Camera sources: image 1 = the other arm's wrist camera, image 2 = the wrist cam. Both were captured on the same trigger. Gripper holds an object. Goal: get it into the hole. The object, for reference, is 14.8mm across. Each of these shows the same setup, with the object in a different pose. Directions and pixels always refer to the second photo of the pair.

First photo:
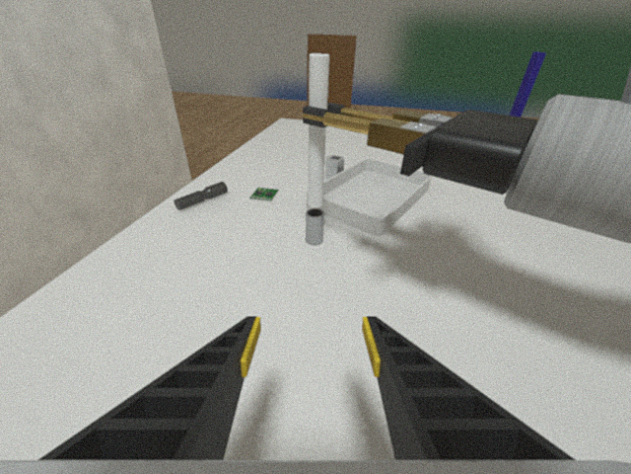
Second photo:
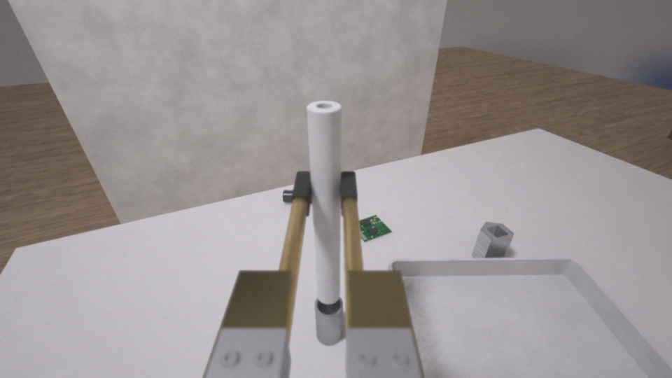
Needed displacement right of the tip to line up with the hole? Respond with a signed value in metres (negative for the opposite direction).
0.000
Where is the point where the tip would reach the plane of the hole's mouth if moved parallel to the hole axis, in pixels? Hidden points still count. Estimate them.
[328, 304]

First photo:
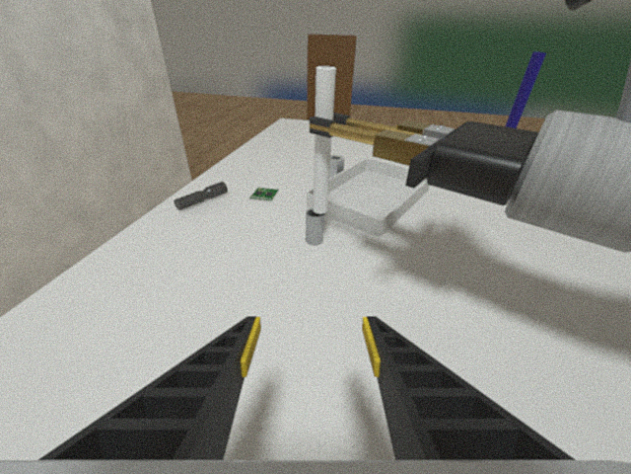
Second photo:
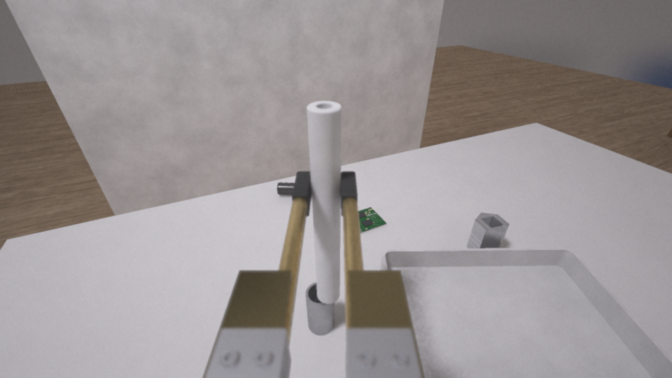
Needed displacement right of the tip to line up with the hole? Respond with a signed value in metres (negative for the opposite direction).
-0.006
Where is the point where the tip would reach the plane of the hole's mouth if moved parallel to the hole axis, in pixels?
[328, 295]

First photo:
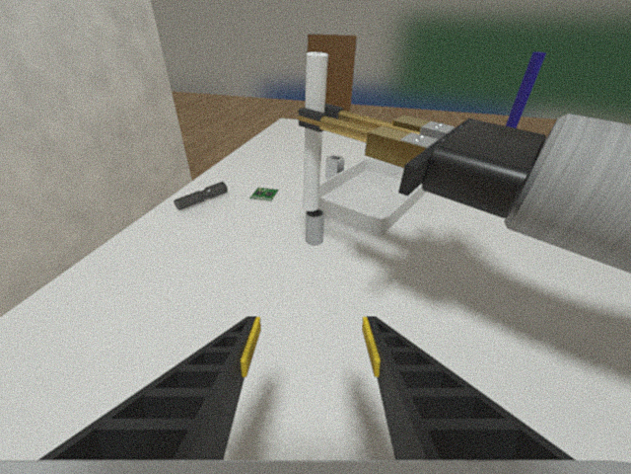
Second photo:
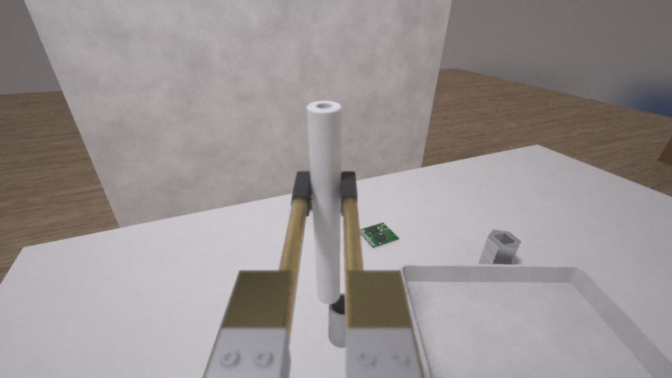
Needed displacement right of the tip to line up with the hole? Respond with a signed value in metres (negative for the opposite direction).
0.010
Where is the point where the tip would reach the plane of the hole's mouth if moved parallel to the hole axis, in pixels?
[328, 306]

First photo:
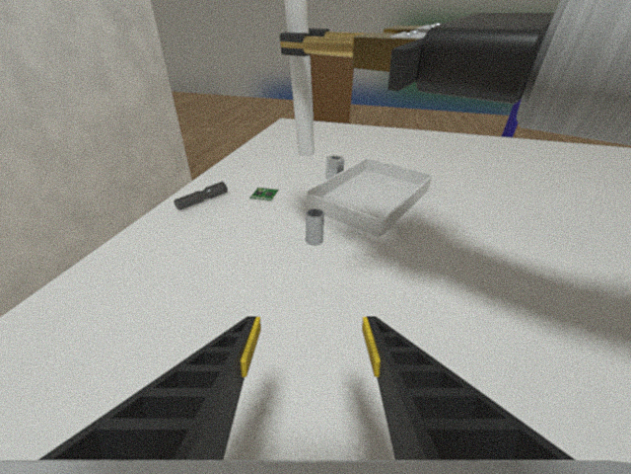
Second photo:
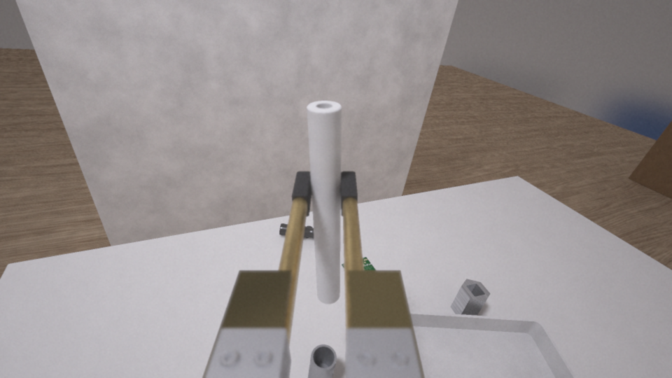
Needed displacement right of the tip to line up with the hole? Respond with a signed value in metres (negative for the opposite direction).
0.004
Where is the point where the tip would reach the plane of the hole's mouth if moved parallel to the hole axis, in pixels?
[320, 344]
